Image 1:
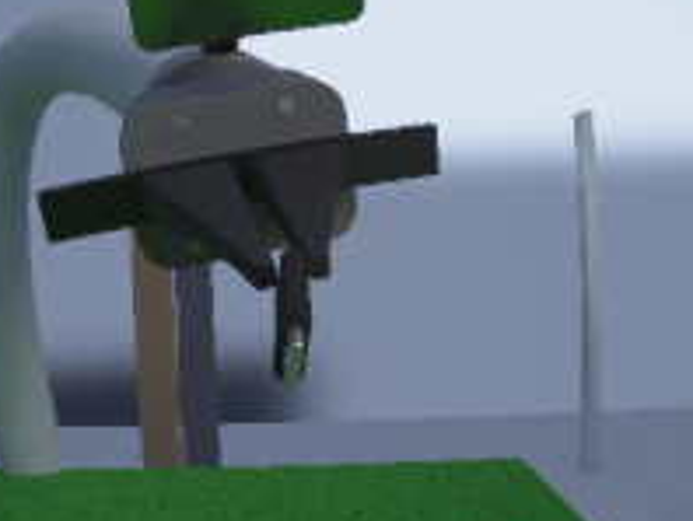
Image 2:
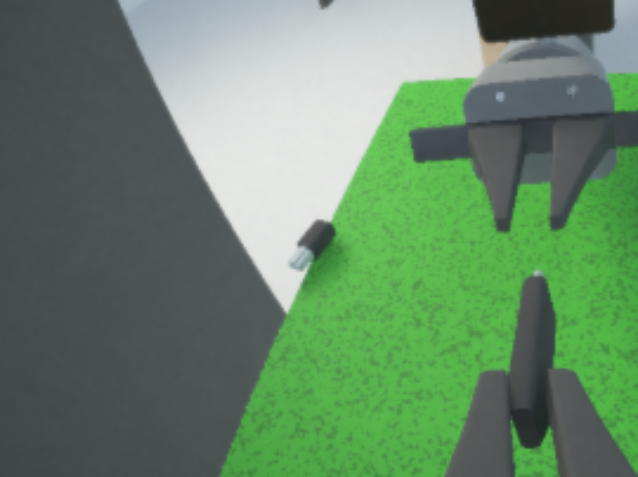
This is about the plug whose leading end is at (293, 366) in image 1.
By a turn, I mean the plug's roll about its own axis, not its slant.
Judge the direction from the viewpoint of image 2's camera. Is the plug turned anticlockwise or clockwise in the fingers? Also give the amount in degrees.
16° anticlockwise

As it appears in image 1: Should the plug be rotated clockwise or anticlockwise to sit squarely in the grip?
Anticlockwise

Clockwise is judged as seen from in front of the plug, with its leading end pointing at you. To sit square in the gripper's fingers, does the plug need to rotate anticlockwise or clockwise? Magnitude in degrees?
16° anticlockwise
